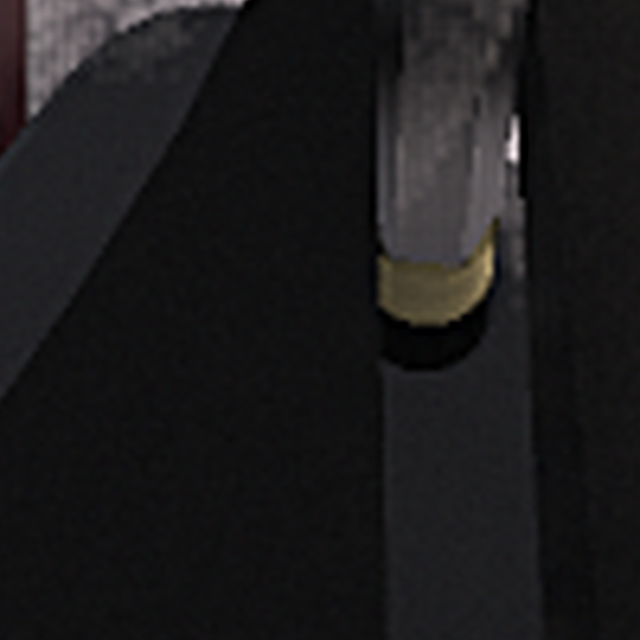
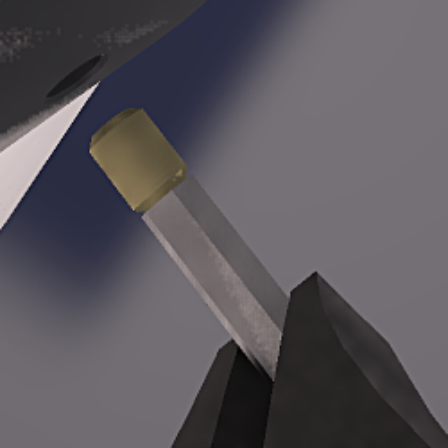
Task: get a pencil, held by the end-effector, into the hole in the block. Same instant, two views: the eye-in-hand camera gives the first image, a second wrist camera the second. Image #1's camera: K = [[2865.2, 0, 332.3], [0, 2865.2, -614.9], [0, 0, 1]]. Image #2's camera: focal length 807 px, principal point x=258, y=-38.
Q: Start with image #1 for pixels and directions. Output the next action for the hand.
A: It's lined up and straight, so guide it straight in.
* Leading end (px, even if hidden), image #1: x=426, y=264
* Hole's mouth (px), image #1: x=423, y=300
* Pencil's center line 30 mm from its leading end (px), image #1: x=444, y=51
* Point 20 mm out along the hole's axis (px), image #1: x=433, y=175
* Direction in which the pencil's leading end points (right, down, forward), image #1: [0.00, 0.58, 0.82]
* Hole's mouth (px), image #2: x=77, y=78
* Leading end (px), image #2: x=111, y=123
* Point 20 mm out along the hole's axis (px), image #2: x=191, y=227
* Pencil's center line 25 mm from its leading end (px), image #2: x=259, y=316
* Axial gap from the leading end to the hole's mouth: 6.2 mm
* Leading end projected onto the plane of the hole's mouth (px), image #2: x=76, y=78
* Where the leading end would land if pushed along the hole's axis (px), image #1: x=423, y=300
